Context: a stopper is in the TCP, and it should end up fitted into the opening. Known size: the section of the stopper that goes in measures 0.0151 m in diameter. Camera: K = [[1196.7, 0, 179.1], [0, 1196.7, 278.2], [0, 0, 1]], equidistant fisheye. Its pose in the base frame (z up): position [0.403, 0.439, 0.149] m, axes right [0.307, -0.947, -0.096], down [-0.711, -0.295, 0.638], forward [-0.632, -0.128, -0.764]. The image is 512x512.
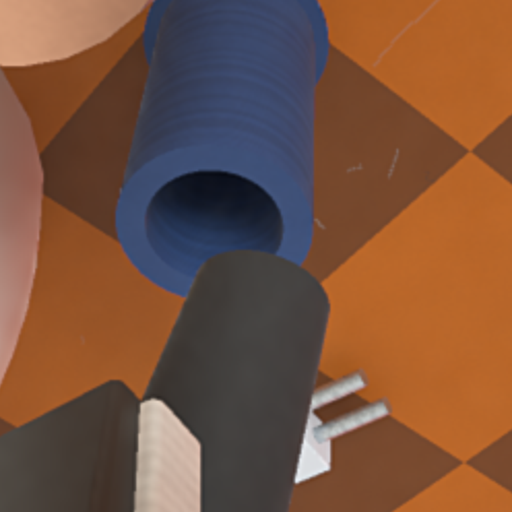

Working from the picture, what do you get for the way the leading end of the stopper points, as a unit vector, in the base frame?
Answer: [0.24, -0.12, -0.96]
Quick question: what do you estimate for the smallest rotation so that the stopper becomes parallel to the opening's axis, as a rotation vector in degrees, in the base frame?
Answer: [7, 14, 0]
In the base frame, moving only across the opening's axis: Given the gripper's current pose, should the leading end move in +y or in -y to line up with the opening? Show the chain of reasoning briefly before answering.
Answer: Move right ≈ -5.5 mm, along [0.27, -0.96, 0.00]
Move away from the camera ≈ 8.5 mm, along [-0.96, -0.27, 0.00]
y: -5.5 × -0.96 + 8.5 × -0.27 = 3.0 mm
So: +y
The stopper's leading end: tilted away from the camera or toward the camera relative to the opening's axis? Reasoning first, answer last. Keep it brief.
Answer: If it were straight, the stopper would be seen about 41° from end-on
It's seen about 53° from end-on
Its back end leans 53 - 41 = 12° away from the camera, so its leading end points toward the camera
So: Toward
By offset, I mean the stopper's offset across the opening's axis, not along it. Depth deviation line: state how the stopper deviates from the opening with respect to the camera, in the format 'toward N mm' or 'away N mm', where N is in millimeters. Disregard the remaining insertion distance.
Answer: toward 8.5 mm
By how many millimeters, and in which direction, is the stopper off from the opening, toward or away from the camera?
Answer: 8.5 mm toward the camera
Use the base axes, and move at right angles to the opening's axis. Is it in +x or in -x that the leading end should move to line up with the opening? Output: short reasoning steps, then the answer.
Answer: Move right ≈ -5.5 mm, along [0.27, -0.96, 0.00]
Move away from the camera ≈ 8.5 mm, along [-0.96, -0.27, 0.00]
x: -5.5 × 0.27 + 8.5 × -0.96 = -9.6 mm
So: -x
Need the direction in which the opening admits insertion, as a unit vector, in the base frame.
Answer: [0.00, 0.00, -1.00]
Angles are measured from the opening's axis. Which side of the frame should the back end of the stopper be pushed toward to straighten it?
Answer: Right
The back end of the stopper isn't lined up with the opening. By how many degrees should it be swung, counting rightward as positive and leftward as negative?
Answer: +10°
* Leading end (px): [262, 297]
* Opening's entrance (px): [213, 227]
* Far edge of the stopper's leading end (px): [259, 337]
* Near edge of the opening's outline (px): [218, 170]
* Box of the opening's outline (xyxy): [144, 170, 283, 281]
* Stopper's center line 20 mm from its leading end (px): [204, 478]
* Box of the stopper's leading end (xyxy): [195, 250, 330, 340]
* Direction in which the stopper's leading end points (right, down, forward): [0.28, -0.75, 0.60]
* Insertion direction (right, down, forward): [0.10, -0.64, 0.76]
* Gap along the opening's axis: 20.9 mm
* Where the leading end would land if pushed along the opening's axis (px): [270, 169]
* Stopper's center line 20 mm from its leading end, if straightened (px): [250, 458]
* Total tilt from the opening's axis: 16°
